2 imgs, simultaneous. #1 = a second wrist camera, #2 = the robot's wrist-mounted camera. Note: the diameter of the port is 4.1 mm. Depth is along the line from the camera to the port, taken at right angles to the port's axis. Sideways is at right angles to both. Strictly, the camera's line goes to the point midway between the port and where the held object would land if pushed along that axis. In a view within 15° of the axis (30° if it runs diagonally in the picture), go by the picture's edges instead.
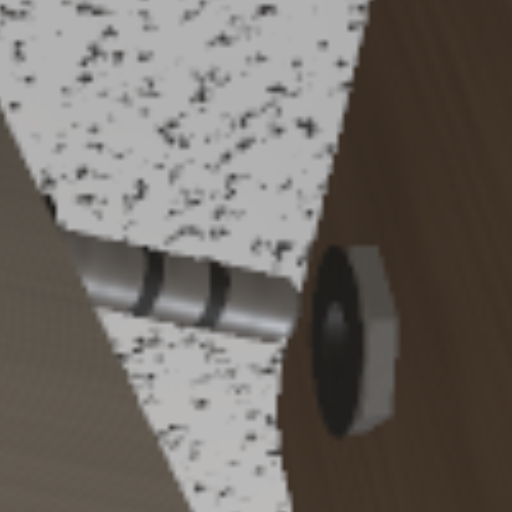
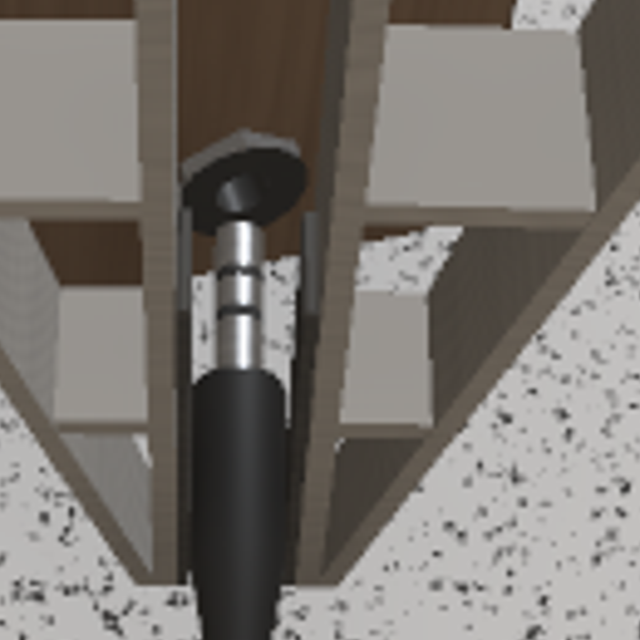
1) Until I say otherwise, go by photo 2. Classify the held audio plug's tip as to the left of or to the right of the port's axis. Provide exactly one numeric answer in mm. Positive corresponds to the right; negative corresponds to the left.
-1.2

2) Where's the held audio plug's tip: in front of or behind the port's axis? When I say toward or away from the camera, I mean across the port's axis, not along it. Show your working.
Photo 2: tip at (239, 230), port at (242, 192)
Photo 1: tip at (289, 312), port at (336, 341)
Let g be the gap along the axis, d the offset away from photo 2's camera, and s the offset to the right in photo 2
s ≈ -1.2 mm
In photo 2 it looks 2.5 mm out along the axis: 0.8 g + 0.59 d = 2.5
In photo 1 it looks -1.6 mm across the axis (down is positive): -0.53 d + 0.84 s = -1.6
Solving: g = 2.3 mm, d = 1.1 mm
=> behind

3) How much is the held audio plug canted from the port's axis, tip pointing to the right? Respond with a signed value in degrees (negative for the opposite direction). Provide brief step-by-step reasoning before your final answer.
Tip at (239, 230)
30 mm back along its center line: (237, 592)
If it were straight, that would be at (367, 571)
The difference has a component of 129.3 px to the left
At about 14.88 px/mm, that's 129.3 / 14.88 = 8.7 mm
Its back end leans asin(8.7 / 30) = 17° that way, so its tip points to the right
=> 17
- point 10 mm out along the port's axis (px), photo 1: (139, 350)
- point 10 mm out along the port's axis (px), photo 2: (283, 297)
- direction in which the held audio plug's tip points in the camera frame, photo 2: [0.00, -0.90, 0.44]
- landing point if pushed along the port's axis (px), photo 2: (230, 206)
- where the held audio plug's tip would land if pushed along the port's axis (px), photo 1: (334, 310)
